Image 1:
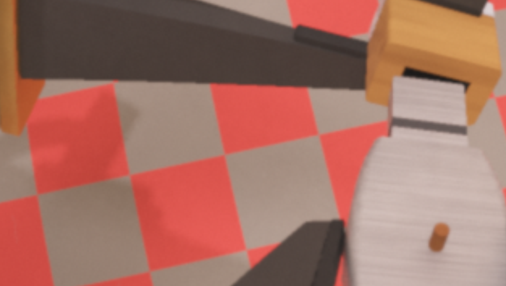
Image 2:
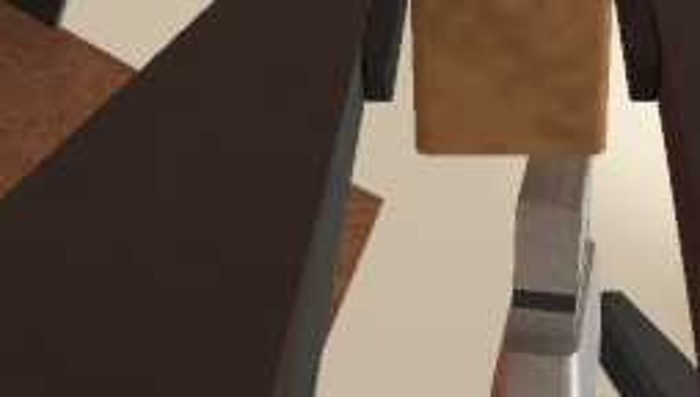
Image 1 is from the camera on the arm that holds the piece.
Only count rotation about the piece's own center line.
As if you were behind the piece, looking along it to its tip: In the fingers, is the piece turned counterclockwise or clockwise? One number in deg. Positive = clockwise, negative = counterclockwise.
12
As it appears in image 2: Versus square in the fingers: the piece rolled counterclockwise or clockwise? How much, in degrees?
Counterclockwise, 12°
